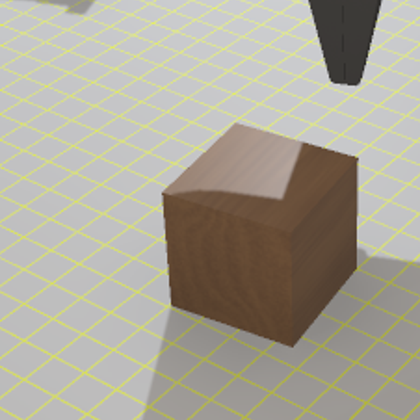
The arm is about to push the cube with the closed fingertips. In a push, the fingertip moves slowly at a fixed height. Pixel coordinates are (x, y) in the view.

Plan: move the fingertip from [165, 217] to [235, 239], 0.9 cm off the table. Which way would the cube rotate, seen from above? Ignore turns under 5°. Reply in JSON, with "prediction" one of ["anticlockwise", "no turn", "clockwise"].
{"prediction": "clockwise"}

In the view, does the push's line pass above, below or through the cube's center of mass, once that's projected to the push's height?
Above it

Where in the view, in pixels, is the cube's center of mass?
[263, 232]

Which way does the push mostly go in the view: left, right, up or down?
right
